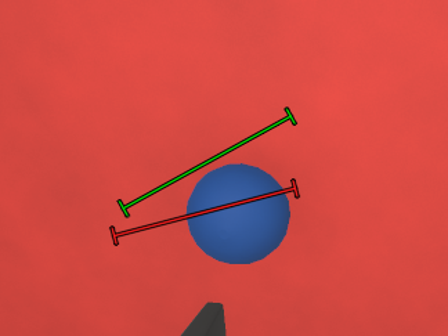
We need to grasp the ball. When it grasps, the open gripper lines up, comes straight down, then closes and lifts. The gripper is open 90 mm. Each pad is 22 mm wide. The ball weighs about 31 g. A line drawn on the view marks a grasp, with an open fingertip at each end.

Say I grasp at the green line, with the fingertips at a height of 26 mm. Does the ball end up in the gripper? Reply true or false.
false
